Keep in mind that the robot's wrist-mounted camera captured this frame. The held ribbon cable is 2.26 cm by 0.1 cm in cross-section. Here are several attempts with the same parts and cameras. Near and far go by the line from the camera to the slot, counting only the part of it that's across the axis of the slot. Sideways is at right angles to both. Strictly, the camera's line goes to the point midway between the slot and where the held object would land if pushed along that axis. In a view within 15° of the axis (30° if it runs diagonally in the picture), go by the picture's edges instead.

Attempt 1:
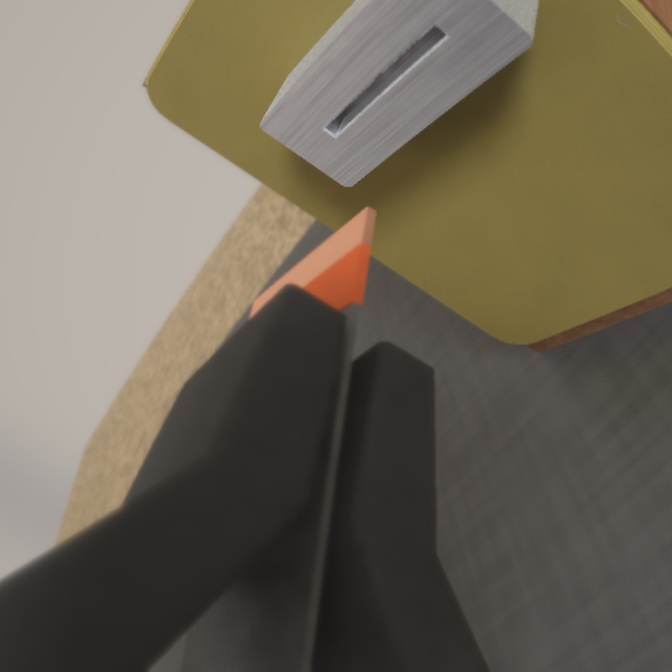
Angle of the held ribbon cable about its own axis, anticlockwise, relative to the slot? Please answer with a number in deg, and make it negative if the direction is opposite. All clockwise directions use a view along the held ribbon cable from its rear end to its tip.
0
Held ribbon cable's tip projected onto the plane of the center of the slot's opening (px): (374, 100)
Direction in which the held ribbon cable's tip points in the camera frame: [0.09, -0.83, 0.56]

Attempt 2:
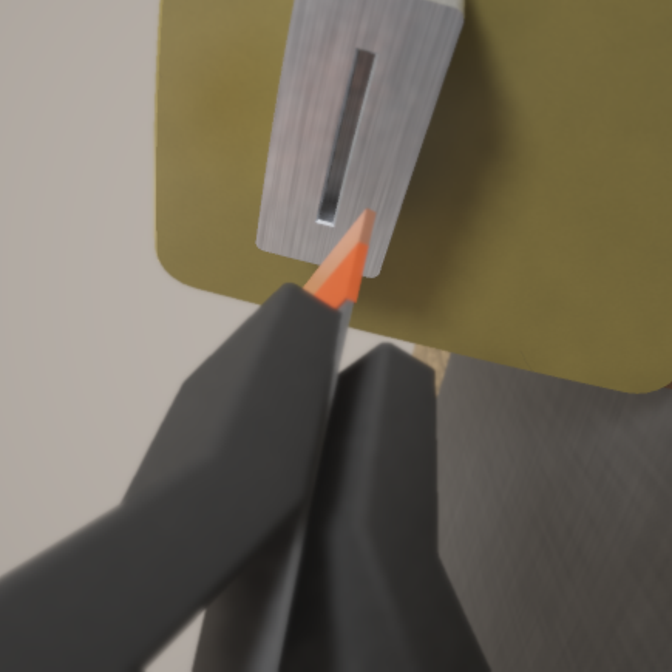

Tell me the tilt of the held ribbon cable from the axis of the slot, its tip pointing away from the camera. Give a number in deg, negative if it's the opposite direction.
-8

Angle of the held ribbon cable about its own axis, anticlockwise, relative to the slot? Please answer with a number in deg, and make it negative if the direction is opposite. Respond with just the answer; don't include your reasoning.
-16
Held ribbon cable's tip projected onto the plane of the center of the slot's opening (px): (342, 195)
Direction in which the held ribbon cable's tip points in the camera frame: [0.13, -0.79, 0.60]

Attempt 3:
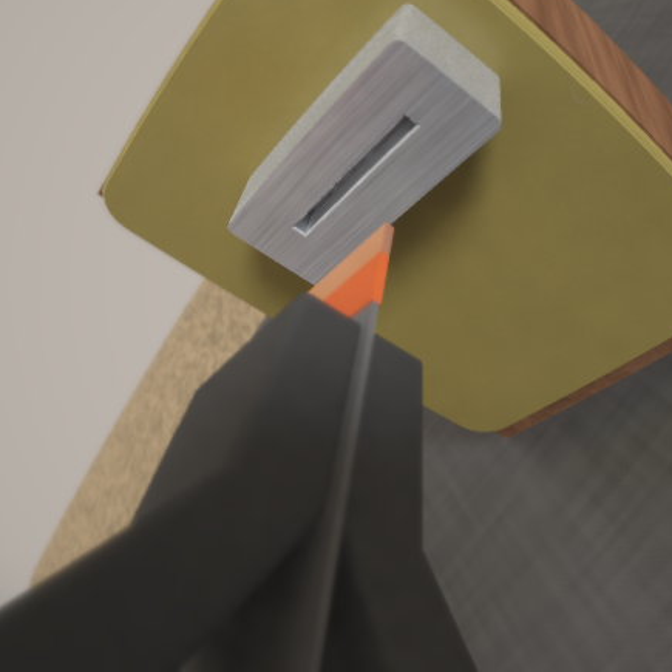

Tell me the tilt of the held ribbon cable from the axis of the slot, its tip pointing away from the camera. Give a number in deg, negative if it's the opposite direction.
0

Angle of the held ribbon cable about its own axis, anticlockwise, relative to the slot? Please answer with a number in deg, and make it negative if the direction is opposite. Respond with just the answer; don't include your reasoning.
0
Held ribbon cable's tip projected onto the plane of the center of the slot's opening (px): (350, 180)
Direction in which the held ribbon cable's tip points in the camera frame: [0.09, -0.70, 0.71]

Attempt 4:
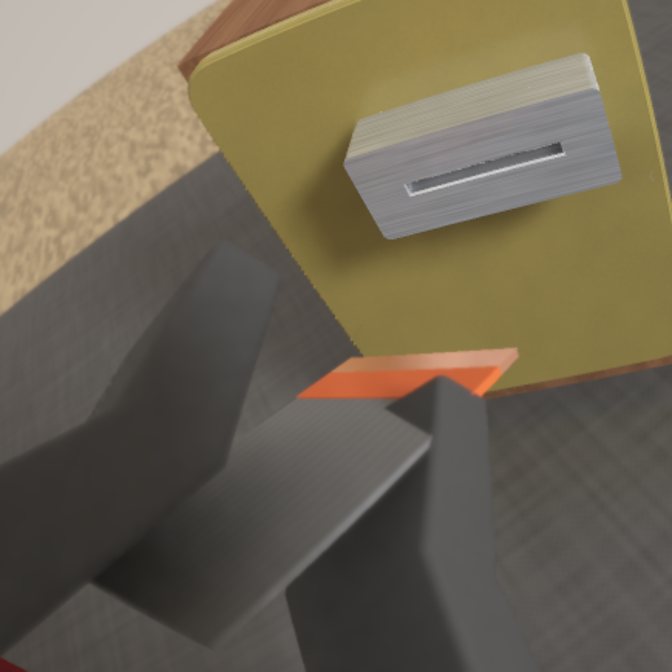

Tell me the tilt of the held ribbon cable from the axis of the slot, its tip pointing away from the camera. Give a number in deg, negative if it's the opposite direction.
20

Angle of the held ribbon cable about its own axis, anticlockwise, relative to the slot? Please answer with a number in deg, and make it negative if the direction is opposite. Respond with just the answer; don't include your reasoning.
5
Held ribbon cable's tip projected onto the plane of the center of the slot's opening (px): (444, 180)
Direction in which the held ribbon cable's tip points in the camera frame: [0.54, -0.35, 0.77]

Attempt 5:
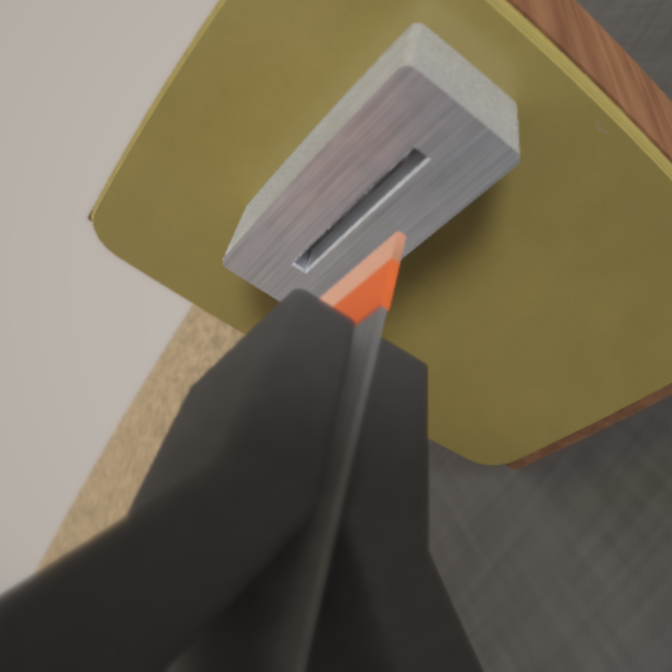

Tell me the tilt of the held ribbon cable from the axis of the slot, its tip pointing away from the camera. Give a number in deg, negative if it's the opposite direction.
1

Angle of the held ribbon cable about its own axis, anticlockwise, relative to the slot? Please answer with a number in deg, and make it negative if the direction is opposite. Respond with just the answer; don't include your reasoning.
0
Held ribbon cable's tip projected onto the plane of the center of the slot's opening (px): (350, 227)
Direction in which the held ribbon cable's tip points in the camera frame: [0.14, -0.67, 0.73]

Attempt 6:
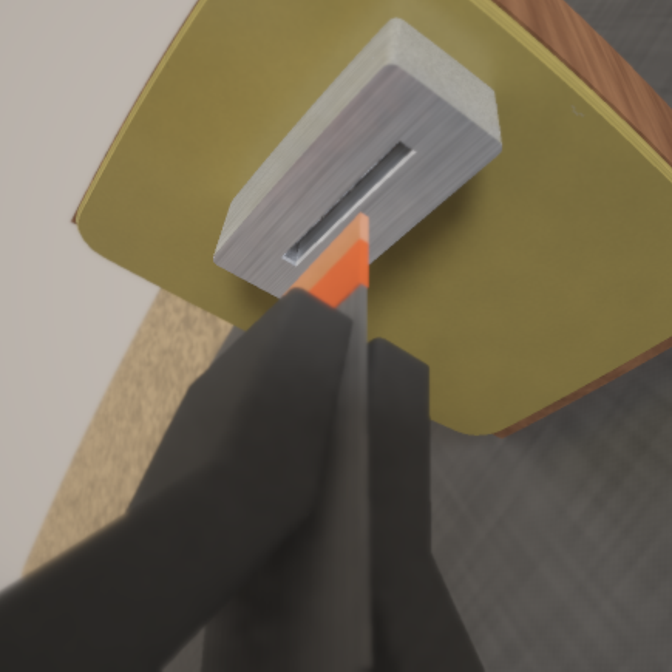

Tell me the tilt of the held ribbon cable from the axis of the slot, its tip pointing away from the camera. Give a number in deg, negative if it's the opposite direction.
6

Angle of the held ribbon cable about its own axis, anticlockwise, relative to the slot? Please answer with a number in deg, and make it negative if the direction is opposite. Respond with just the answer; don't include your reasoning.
0
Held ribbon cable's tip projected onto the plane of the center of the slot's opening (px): (314, 206)
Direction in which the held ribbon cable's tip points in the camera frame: [-0.05, -0.67, 0.74]

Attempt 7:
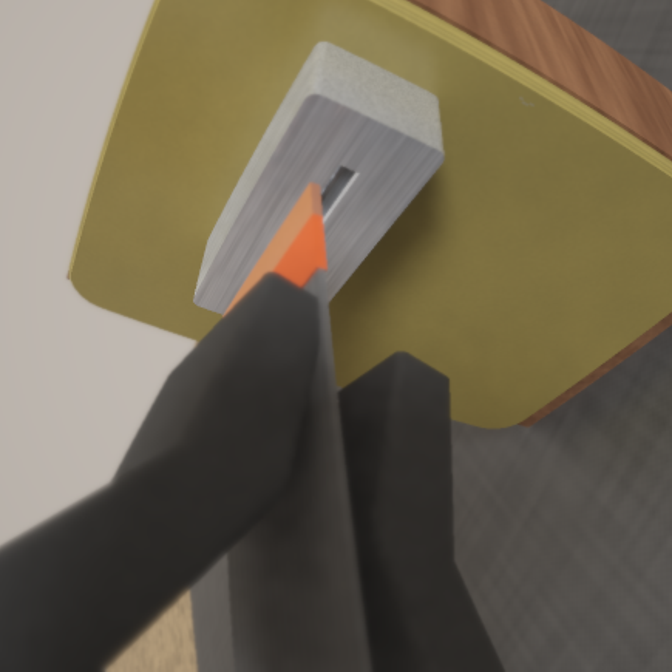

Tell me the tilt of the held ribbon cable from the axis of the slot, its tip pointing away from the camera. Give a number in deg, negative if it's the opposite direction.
-2

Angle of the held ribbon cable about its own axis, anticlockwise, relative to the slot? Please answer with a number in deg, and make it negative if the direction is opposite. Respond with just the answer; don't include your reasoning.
-1
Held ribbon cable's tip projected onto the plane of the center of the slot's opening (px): (276, 194)
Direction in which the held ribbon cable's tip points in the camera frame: [-0.15, -0.78, 0.60]

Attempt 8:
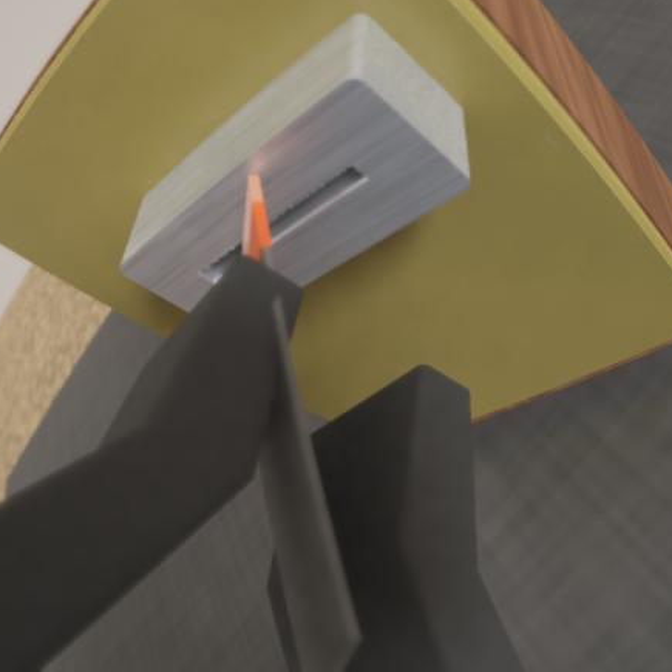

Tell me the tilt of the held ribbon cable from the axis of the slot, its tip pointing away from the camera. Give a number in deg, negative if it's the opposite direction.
10

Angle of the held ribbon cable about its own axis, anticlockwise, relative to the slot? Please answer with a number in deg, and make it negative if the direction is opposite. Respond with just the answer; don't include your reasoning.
36
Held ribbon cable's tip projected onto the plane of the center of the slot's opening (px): (248, 251)
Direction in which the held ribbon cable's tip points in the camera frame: [-0.28, -0.69, 0.67]
